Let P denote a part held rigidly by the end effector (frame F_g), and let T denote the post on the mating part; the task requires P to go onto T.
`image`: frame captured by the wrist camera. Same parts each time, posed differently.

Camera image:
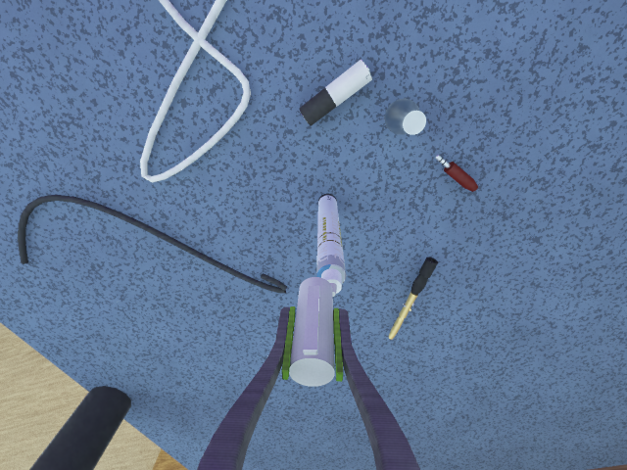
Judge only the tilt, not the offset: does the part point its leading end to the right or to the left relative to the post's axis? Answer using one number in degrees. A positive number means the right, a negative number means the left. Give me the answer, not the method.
1.0
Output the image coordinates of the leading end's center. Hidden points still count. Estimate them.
(315, 289)
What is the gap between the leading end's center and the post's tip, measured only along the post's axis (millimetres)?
0.4

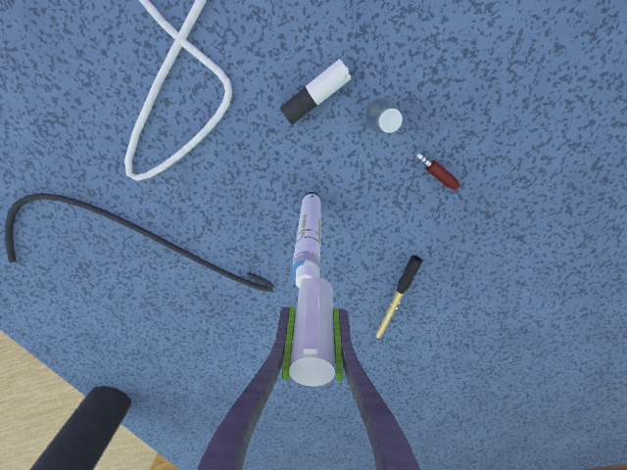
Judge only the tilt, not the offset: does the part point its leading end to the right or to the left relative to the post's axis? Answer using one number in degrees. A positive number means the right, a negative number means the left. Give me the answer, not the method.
0.8
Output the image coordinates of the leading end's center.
(315, 290)
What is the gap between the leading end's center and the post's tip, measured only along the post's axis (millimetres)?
2.3

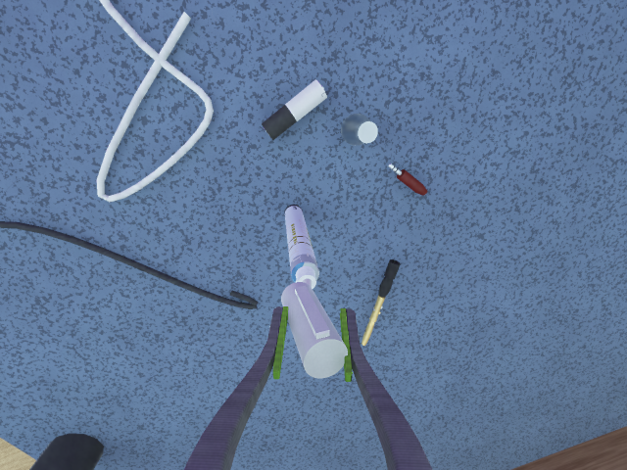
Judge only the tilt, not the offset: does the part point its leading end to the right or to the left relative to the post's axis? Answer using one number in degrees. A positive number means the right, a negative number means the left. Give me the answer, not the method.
-9.5
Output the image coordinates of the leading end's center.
(297, 296)
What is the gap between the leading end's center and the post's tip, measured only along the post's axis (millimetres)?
6.0

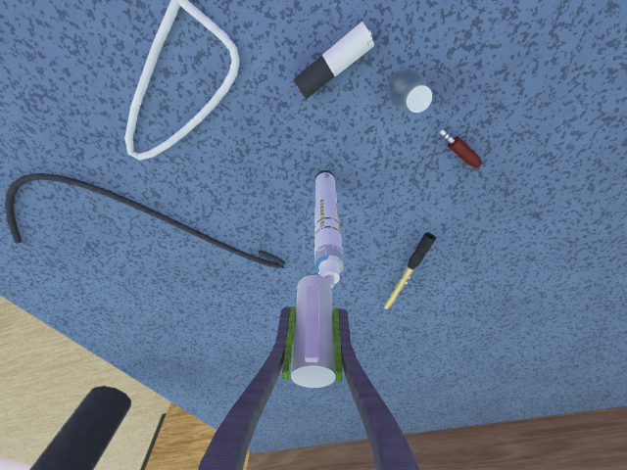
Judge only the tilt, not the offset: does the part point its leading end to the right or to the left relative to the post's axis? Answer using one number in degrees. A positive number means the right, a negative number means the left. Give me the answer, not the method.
0.0
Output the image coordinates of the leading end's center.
(314, 286)
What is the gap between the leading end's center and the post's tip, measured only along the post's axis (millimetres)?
1.8

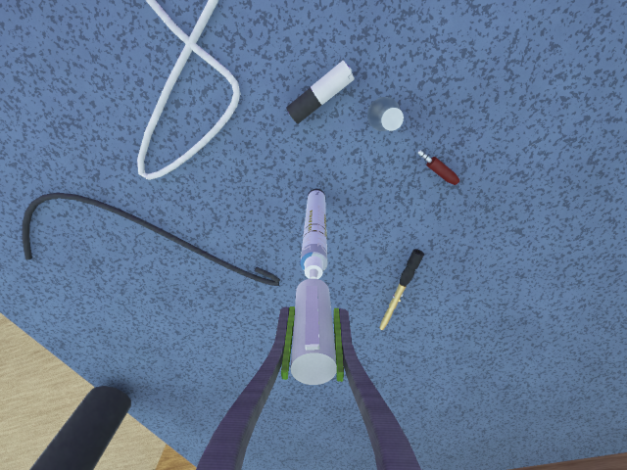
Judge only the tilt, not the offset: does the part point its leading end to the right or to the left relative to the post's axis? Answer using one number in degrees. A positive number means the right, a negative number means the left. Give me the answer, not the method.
-1.9
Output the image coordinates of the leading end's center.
(312, 291)
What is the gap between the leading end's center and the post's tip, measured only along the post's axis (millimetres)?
12.4

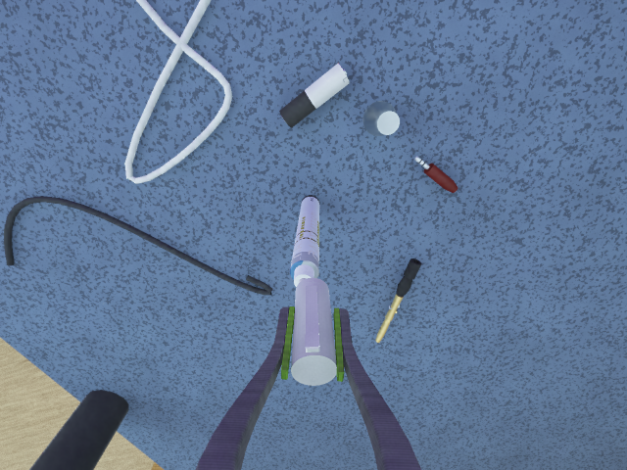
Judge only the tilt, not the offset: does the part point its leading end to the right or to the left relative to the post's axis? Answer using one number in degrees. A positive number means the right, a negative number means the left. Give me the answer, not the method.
-2.4
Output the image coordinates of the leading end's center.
(312, 290)
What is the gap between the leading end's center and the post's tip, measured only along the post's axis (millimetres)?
2.1
